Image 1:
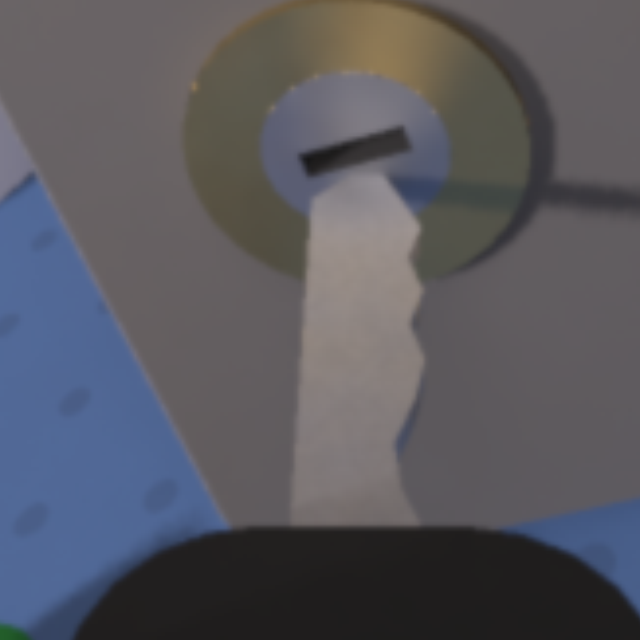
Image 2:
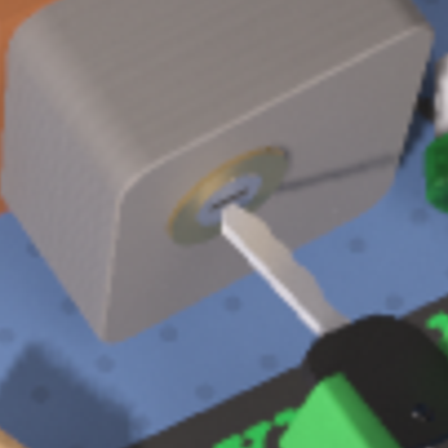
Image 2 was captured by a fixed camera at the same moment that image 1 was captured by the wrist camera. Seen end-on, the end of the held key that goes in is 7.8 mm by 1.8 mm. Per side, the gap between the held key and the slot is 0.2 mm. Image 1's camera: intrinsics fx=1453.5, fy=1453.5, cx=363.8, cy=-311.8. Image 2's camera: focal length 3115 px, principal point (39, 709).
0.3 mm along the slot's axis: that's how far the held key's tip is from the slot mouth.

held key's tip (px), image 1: (367, 186)
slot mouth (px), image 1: (355, 151)
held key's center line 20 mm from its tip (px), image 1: (366, 380)
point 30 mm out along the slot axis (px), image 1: (313, 515)
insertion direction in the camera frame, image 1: [0.07, -0.34, 0.94]
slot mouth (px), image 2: (229, 199)
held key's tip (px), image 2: (227, 209)
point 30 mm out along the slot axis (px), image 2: (319, 327)
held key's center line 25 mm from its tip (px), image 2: (314, 303)
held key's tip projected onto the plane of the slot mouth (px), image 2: (226, 207)
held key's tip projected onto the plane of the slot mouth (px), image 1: (367, 183)

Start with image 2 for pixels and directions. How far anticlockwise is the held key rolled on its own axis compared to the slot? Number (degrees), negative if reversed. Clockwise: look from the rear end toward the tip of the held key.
-21

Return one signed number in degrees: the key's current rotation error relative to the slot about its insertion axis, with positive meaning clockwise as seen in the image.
21

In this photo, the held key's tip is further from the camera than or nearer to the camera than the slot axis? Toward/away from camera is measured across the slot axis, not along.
further

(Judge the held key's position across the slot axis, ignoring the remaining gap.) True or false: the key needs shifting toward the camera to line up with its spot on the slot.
True

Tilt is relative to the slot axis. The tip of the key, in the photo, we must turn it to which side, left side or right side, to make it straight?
right

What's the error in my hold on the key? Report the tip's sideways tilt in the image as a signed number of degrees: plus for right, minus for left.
-7°

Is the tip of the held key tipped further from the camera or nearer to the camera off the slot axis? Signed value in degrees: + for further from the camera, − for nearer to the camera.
2

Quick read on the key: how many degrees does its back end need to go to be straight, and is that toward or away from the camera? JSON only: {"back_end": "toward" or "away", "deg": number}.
{"back_end": "away", "deg": 2}

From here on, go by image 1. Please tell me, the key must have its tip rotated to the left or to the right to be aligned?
To the right.

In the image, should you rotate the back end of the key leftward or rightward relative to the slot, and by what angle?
Leftward, 3°
